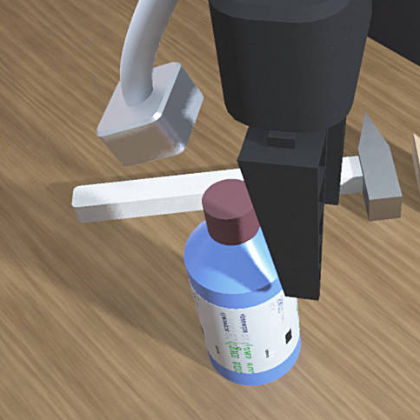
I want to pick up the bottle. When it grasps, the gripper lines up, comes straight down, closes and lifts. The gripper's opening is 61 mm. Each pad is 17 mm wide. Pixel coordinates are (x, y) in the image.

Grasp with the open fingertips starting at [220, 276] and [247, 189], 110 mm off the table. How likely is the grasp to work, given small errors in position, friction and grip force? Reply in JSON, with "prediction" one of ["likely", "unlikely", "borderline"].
{"prediction": "likely"}
